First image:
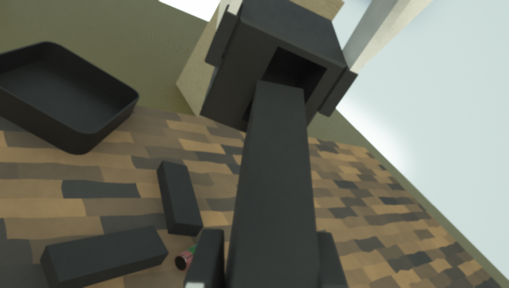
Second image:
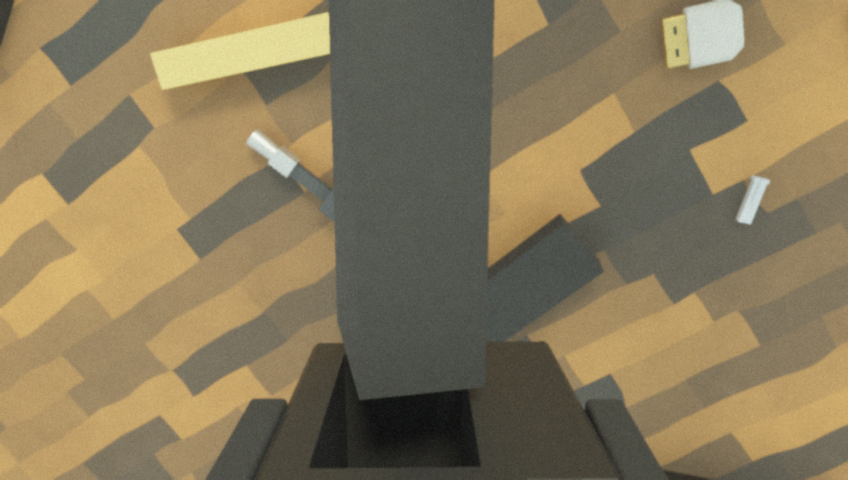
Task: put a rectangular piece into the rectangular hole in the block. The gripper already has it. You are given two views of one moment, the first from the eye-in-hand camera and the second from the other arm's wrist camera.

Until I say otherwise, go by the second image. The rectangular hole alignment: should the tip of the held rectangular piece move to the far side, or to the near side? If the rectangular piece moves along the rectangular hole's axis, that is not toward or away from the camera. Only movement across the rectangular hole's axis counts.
near side
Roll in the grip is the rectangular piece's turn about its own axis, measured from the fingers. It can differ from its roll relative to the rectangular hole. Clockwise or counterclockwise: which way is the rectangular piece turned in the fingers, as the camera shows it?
clockwise
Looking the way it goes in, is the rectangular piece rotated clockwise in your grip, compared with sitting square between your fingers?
Yes
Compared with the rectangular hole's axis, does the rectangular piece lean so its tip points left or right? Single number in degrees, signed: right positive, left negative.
-1
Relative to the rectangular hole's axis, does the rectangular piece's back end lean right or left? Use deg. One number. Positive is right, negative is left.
1
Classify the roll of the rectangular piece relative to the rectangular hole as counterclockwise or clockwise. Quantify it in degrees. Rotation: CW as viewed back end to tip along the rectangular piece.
13 degrees counterclockwise
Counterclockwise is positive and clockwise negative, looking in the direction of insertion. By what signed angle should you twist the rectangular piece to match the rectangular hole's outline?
-13°
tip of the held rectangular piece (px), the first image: [271, 119]
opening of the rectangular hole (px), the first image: [282, 95]
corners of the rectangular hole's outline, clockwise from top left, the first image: [277, 46], [327, 68], [285, 136], [241, 119]
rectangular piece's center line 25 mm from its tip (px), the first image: [270, 150]
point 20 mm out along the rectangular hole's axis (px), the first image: [282, 117]
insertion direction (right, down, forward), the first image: [0.05, -0.60, 0.80]
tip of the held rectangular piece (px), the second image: [401, 349]
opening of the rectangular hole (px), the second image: [399, 399]
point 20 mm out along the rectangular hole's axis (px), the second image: [397, 291]
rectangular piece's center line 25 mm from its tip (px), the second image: [400, 222]
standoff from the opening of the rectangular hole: 4.6 mm
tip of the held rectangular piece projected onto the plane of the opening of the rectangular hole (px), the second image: [401, 372]
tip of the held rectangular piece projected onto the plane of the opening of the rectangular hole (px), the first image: [271, 114]
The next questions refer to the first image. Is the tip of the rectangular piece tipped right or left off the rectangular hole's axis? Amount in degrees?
1 degree right
